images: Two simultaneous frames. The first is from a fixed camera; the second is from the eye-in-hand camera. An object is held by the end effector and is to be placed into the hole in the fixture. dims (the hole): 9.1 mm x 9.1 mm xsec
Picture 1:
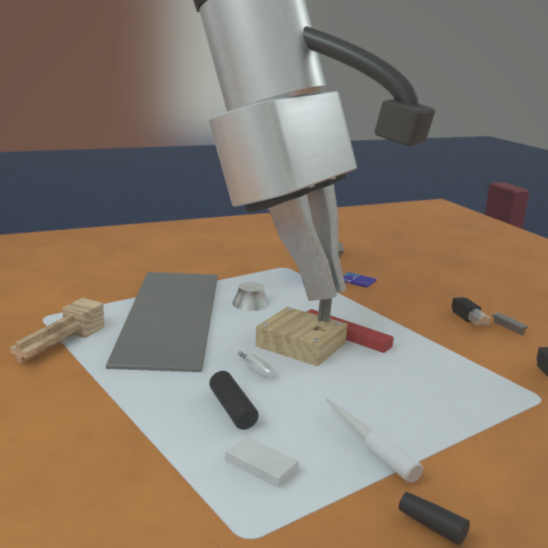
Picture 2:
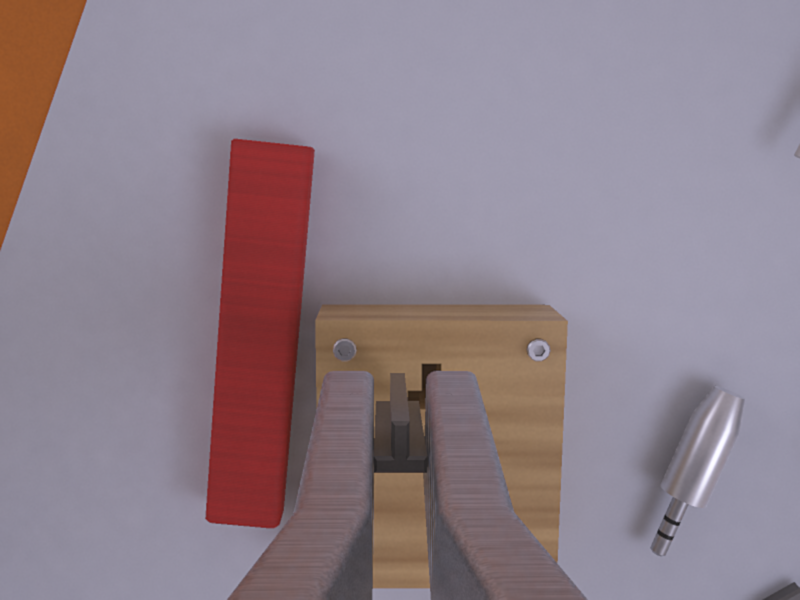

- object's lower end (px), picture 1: x=324, y=321
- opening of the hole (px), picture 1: x=320, y=329
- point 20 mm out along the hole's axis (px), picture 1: x=322, y=305
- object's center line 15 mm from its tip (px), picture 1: x=326, y=303
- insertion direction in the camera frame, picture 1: [-0.05, 0.93, 0.35]
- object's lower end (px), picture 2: x=397, y=393
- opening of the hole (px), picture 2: x=431, y=386
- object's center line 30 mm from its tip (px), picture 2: x=400, y=445
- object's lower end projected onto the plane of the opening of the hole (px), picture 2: x=396, y=387
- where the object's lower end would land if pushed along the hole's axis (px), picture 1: x=323, y=326

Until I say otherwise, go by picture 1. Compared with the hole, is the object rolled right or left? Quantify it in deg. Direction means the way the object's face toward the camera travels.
0.0 deg

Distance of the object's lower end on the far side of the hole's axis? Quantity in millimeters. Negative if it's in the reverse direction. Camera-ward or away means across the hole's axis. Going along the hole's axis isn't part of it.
6.0

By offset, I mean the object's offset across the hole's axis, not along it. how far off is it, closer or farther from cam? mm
farther, 6.0 mm

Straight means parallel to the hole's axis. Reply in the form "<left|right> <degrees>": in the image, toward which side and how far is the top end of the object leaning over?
right 1.6

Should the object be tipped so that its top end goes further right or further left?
left
